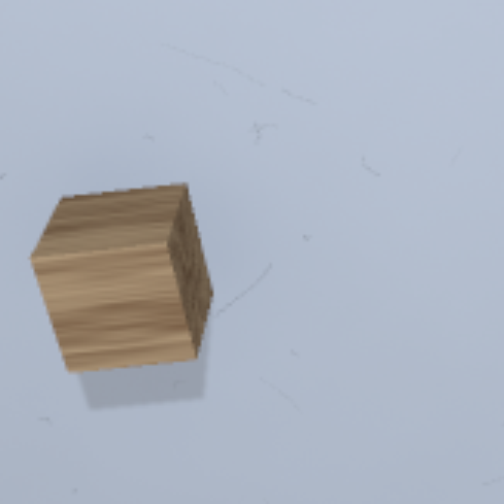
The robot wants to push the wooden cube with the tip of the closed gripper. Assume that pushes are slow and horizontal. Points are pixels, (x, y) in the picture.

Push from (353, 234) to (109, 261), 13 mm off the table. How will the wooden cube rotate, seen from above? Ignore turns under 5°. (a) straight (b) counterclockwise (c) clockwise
b

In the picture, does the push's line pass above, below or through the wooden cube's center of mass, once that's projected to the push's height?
Above it

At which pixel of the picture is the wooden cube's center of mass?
(127, 277)

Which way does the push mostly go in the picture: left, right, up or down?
left
